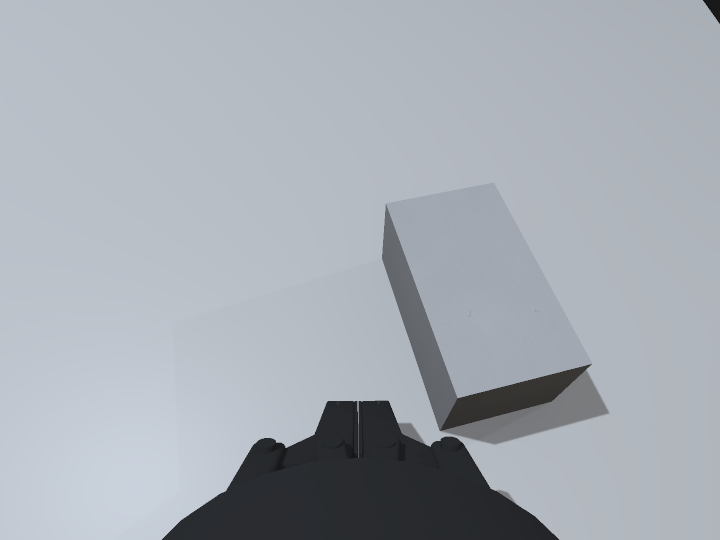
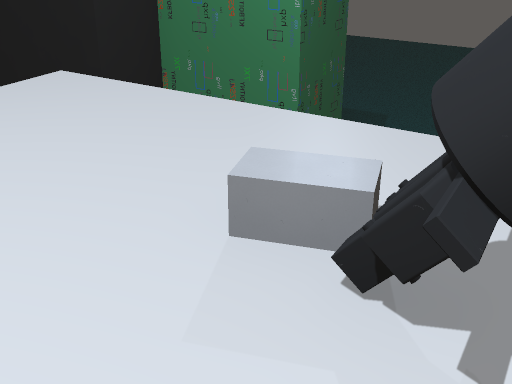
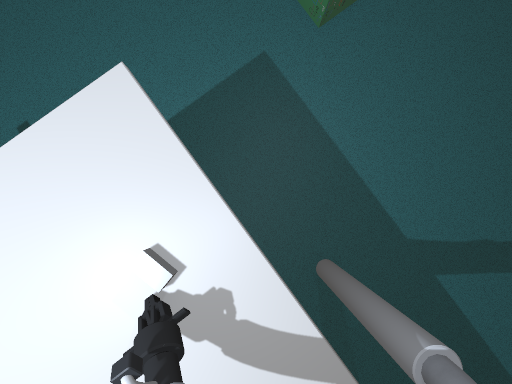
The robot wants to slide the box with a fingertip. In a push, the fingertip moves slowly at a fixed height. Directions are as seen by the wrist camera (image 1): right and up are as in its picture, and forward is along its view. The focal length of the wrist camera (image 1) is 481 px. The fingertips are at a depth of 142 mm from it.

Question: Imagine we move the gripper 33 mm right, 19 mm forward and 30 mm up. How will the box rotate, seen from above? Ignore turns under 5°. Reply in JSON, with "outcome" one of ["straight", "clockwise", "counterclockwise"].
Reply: {"outcome": "counterclockwise"}

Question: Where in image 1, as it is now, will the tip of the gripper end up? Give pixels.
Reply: [455, 324]

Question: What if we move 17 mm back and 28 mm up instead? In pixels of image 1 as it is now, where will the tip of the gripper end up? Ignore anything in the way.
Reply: [357, 348]

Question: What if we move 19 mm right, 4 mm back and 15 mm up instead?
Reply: [423, 385]

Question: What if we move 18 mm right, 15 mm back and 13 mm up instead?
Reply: [425, 401]

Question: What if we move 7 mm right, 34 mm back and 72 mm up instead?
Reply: [389, 165]

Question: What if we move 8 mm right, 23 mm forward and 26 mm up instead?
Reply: [381, 334]
